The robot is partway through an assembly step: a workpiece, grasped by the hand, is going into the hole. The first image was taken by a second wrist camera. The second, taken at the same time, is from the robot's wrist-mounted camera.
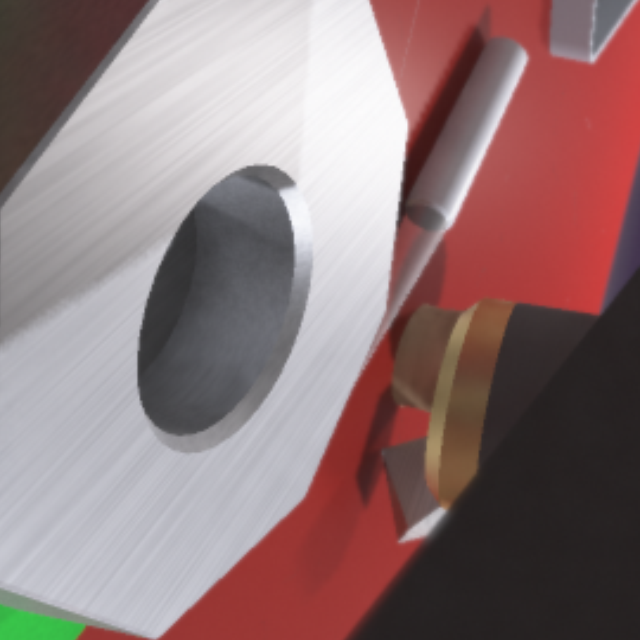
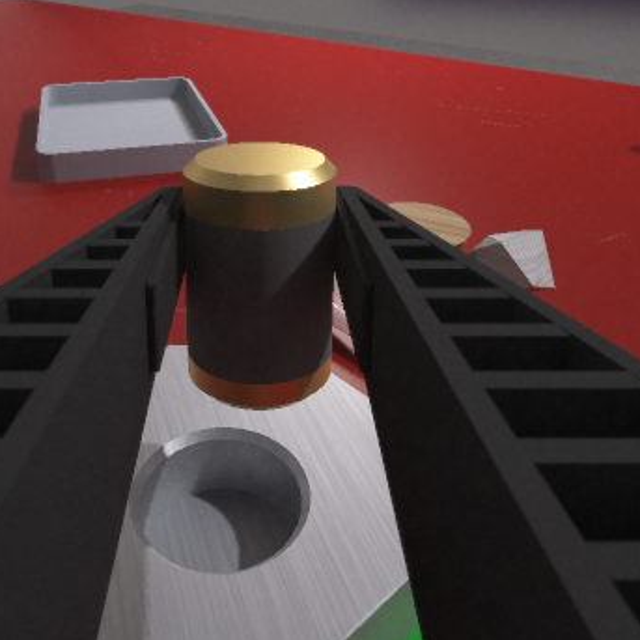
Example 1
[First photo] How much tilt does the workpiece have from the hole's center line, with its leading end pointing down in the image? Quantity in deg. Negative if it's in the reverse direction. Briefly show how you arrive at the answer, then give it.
Leading end at (450, 398)
10 mm back along its center line: (531, 410)
If it were straight, that would be at (529, 415)
The difference has a component of 5.1 px up in the image
At about 8.29 px/mm, that's 5.1 / 8.29 = 0.6 mm
Its back end leans asin(0.6 / 10) = 3° that way, so its leading end points down in the image
=> +3

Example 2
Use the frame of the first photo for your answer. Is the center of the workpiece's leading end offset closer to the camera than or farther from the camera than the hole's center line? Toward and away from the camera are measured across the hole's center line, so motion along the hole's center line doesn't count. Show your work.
The first photo: leading end at (450, 398), hole at (238, 307)
The second photo: leading end at (259, 374), hole at (220, 492)
Let g be the gap along the axis, d the offset away from the first photo's camera, and s the offset downward in the first photo
s ≈ 5.5 mm
In the first photo it looks 25.5 mm out along the axis: 0.88 g + 0.47 d - 0.01 s = 25.5
In the second photo it looks 7.5 mm across the axis (right is positive): 0.54 d + 0.84 s = 7.5
Solving: g = 26.2 mm, d = 5.3 mm
=> Farther

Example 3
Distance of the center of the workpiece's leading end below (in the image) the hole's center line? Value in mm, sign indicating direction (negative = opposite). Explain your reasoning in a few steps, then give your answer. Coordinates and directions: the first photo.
Leading end at (450, 398), hole at (238, 307)
Gap along the axis ≈ 26.1 mm
Pushed straight in, it lands at (246, 355)
Its miss has a component of 46.0 px down in the image
Scale that way ≈ 8.42 px/mm
Offset = 46.0 / 8.42 = 5.5 mm
=> +5.5
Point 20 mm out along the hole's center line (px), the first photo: (401, 341)
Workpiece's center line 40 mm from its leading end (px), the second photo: (259, 162)
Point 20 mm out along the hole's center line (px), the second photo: (219, 408)
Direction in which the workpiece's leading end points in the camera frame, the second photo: [0.00, 0.97, 0.24]
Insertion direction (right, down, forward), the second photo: [-0.01, 0.94, 0.35]
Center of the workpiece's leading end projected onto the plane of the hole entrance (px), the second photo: (258, 483)

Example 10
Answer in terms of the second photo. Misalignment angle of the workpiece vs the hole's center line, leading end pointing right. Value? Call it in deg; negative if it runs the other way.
0

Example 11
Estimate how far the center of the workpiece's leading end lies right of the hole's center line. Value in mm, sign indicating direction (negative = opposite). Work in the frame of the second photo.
+7.4

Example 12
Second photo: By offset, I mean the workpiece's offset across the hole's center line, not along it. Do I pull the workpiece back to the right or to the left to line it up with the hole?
left
